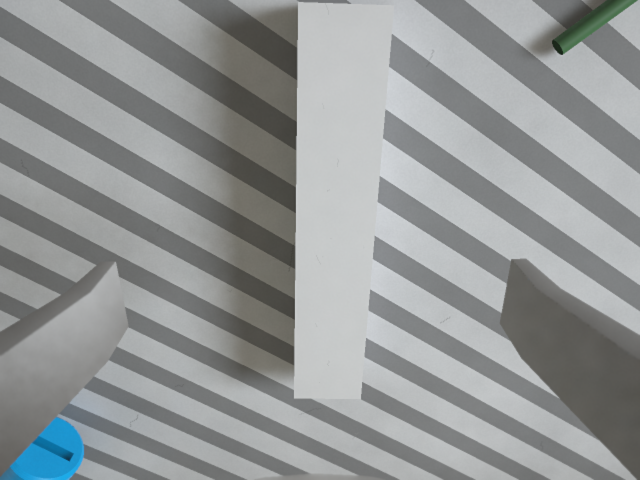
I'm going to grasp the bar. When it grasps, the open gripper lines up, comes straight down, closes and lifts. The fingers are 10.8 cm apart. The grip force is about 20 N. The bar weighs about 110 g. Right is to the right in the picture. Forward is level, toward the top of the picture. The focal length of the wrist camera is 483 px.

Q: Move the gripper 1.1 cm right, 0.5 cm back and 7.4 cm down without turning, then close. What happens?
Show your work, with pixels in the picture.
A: Open fingertips: (213, 214) and (466, 213)
Their height above the table: 0.7 cm
Way in: clear.
The fingers overlap it by 1.6 cm from their tips.
Width at the pads: 3.1 cm
Once gripped, the pads press on it head-on.
Weight: about 110 g
Center of mass: (334, 225), 0.4 cm horizontally from the middle of where it's gripped
The pads can hold that.
Answer: It's held firmly, and lifts cleanly.

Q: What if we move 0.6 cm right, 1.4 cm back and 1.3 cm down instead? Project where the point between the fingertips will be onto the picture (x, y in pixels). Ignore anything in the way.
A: (334, 309)

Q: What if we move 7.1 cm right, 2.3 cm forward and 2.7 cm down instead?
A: (538, 183)

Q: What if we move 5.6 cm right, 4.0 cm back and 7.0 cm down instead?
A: (439, 287)
